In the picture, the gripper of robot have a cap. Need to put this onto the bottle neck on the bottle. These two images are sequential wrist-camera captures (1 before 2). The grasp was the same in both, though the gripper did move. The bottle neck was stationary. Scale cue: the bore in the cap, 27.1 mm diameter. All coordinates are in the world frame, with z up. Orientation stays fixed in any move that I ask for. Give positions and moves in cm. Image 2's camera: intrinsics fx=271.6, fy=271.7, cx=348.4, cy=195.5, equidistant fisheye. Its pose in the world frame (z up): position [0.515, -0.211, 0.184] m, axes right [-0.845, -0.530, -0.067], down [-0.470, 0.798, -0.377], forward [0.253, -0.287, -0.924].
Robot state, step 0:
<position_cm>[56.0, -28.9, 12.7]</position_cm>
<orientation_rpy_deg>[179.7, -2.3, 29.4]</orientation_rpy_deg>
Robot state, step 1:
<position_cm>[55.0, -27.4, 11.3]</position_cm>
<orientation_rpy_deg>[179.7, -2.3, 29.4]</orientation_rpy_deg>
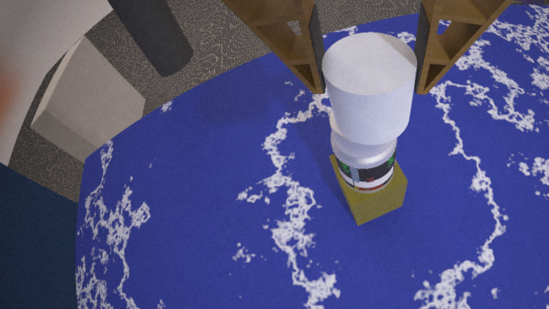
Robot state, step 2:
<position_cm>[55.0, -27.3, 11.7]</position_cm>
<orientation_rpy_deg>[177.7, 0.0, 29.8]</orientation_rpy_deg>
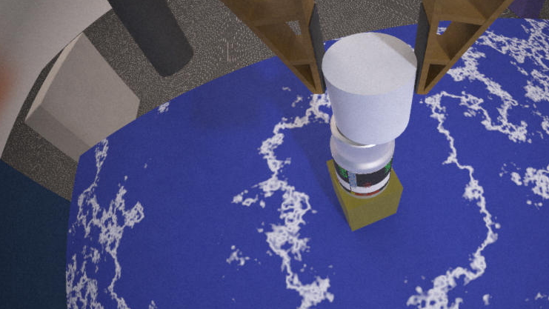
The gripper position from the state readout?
[55.0, -27.3, 11.7]
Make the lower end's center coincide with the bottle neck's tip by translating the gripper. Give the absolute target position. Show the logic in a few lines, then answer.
Now at [55.0, -27.3, 11.7]
Move by [0.4, 0.2, -0.5]
x: 55.0 + 0.4 = 55.4
y: -27.3 + 0.2 = -27.1
z: 11.7 - 0.5 = 11.2
=> [55.4, -27.1, 11.2]
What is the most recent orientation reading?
[177.7, 0.0, 29.8]
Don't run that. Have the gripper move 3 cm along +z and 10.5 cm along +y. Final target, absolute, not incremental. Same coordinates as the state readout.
[55.0, -16.8, 14.7]
